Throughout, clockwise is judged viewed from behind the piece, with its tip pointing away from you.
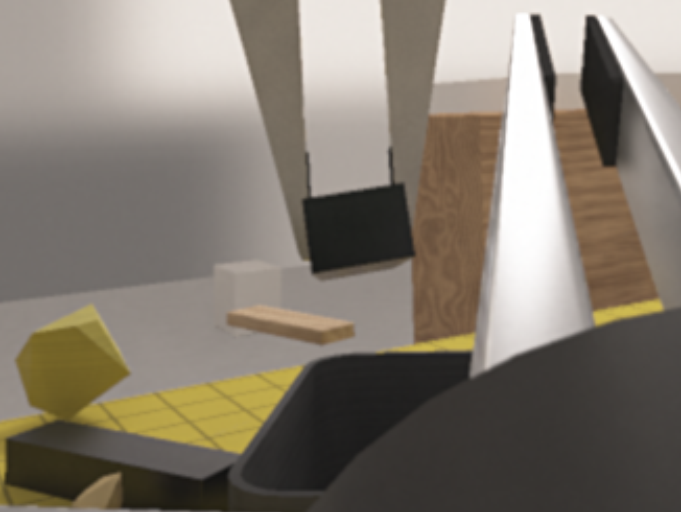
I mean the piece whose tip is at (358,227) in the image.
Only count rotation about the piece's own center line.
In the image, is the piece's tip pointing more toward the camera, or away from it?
toward

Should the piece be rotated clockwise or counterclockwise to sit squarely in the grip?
counterclockwise

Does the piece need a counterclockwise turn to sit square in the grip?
yes
